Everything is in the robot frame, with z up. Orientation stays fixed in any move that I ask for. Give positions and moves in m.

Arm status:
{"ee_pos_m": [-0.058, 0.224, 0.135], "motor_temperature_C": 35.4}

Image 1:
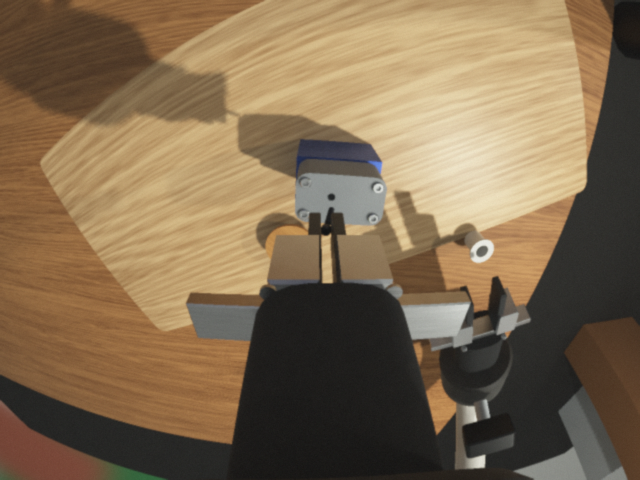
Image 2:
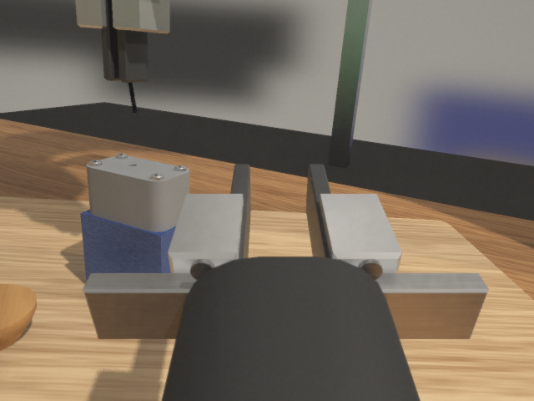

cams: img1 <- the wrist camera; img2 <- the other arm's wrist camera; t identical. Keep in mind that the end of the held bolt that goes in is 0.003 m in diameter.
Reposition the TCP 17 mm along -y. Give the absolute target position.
[-0.058, 0.207, 0.135]
